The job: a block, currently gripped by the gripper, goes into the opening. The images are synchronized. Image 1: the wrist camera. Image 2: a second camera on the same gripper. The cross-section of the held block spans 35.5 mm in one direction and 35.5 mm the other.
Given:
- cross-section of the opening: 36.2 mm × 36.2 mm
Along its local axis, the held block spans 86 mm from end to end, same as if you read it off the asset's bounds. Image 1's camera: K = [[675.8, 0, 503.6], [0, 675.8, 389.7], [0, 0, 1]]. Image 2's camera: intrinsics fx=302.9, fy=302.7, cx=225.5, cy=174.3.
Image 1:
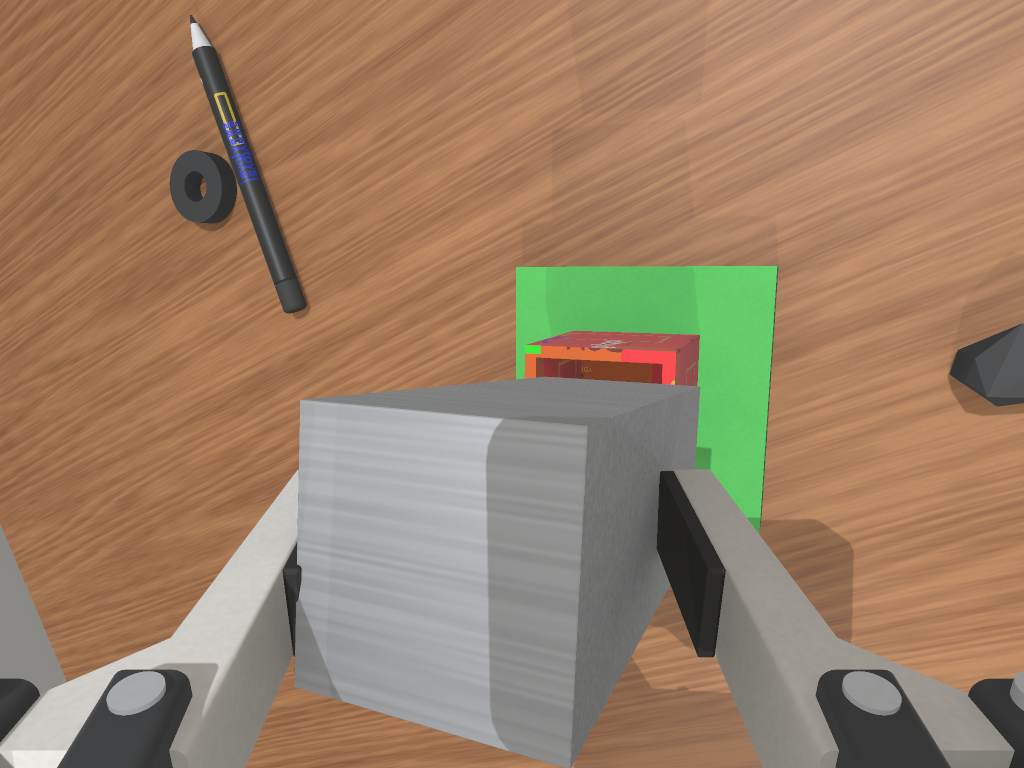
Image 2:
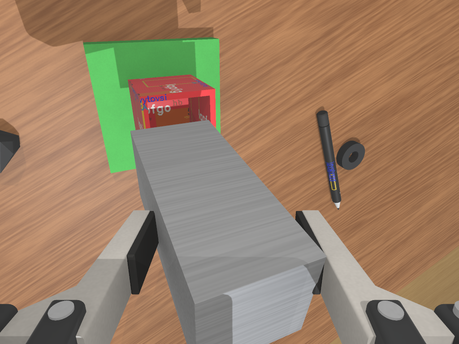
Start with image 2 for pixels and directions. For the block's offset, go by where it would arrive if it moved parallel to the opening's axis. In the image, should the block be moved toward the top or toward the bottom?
Top
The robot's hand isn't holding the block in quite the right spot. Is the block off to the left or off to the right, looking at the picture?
It's off to the left.
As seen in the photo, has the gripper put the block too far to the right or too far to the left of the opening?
It has put it too far to the left.
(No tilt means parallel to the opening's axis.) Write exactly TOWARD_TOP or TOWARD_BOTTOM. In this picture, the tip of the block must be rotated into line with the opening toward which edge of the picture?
TOWARD_BOTTOM
